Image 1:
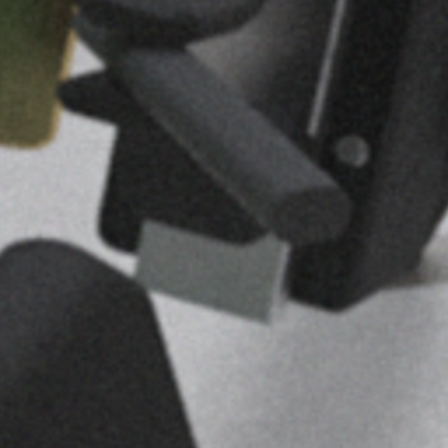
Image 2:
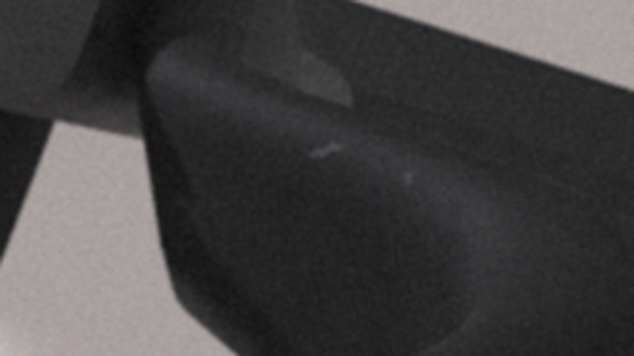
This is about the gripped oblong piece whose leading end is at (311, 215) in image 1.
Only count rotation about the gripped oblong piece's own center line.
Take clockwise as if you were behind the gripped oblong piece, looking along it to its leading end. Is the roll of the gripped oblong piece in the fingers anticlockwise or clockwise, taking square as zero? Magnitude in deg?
Clockwise, 17.9°
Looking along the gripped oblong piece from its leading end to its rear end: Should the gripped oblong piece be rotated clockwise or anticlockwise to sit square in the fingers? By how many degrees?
Clockwise, 17.9°
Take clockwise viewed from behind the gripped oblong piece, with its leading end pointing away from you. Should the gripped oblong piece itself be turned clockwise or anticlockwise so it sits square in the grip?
Anticlockwise
